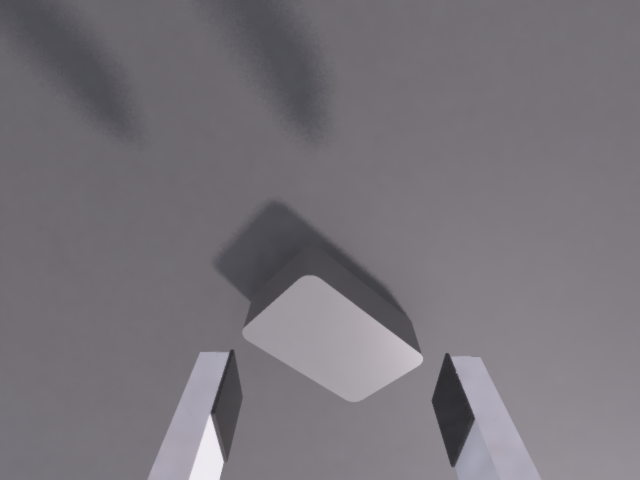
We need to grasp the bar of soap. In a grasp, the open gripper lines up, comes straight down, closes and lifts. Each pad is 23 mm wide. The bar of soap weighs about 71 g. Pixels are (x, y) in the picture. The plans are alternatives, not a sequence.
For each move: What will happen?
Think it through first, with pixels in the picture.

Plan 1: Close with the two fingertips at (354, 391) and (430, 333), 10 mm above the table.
Way in: clear.
The fingers overlap it by 13 mm from their tips.
Width at the pads: 49 mm
Once gripped, the pads press on it about 5° from head-on.
Weight: about 71 g
Center of mass: (334, 329), 37 mm horizontally from the middle of where it's gripped
The pads can hold that.
Answer: It's held firmly, and lifts cleanly.

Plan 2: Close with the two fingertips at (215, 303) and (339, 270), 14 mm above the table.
Way in: a finger hits the bar of soap at (348, 301).
Answer: A finger hits the bar of soap on the way in.
